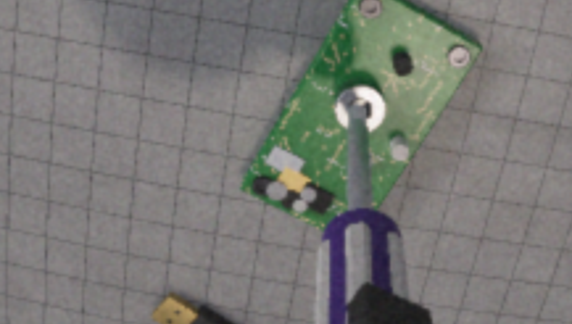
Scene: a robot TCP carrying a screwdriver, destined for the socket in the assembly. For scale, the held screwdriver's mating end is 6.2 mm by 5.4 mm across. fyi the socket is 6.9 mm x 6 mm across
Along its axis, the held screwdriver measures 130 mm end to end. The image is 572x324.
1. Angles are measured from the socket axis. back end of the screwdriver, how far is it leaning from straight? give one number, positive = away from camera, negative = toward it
+6°
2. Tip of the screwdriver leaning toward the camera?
Yes
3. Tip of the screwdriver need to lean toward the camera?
No
